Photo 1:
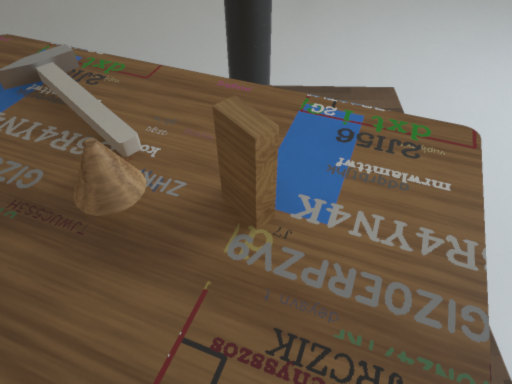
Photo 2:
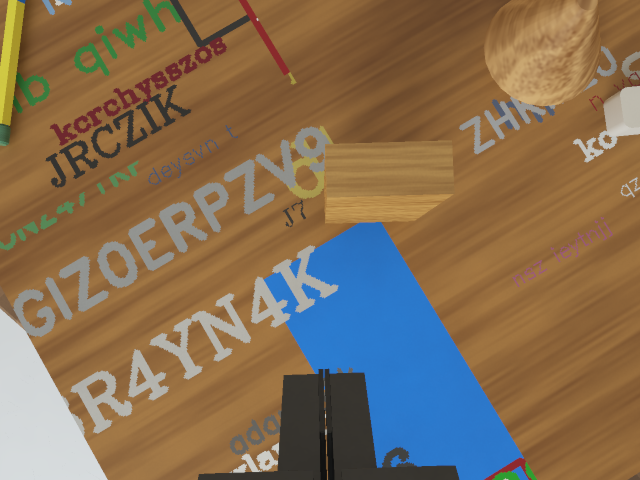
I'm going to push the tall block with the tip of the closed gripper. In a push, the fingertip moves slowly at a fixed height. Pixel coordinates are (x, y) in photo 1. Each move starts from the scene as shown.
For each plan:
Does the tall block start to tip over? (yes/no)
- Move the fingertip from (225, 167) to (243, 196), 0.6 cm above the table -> no
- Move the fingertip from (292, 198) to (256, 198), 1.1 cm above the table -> no
